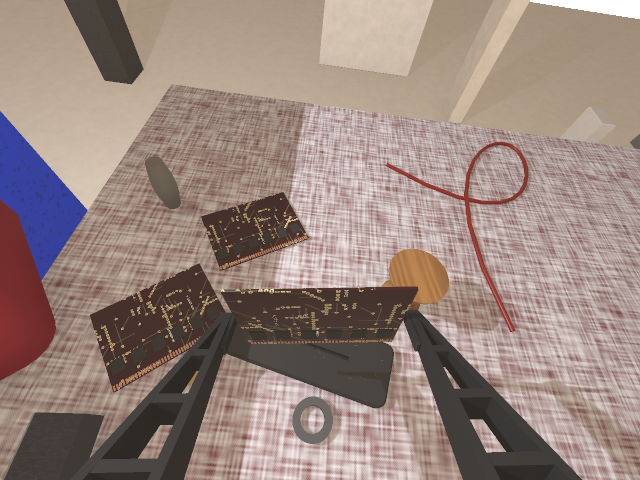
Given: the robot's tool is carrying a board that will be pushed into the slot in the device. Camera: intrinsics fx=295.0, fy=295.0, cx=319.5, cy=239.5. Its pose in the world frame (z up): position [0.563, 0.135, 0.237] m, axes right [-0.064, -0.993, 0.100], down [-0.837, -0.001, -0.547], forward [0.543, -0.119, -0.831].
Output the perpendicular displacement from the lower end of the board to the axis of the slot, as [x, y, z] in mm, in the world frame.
[14.8, 13.7, 0.0]
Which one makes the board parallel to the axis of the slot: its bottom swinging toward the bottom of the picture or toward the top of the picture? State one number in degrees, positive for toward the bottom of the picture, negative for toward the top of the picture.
-5
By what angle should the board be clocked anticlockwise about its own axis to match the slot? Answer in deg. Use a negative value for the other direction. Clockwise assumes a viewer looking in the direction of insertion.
-18
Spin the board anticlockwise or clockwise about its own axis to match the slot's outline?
Clockwise
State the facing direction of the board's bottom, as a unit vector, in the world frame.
[-0.10, -0.10, -0.99]
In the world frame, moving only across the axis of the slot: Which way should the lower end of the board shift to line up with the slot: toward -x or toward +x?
+x
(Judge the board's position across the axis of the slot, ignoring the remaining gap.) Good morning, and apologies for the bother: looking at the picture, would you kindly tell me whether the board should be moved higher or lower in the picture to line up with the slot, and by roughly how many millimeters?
Higher, by 13.9 mm
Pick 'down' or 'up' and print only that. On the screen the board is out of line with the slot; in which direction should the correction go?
up
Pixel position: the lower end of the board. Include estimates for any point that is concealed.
[320, 341]
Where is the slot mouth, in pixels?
[294, 339]
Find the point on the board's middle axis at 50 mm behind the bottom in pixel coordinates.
[319, 303]
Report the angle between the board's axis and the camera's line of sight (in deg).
20°
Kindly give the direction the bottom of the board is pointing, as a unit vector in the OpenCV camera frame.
[0.01, 0.63, 0.78]
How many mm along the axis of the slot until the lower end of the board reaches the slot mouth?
Can't tell exactly when looking along the axis: about 29 to 54 mm. A look from the side would help.
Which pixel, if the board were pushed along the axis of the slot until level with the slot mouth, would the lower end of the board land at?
[313, 359]
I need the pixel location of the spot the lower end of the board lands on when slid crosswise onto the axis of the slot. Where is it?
[297, 318]
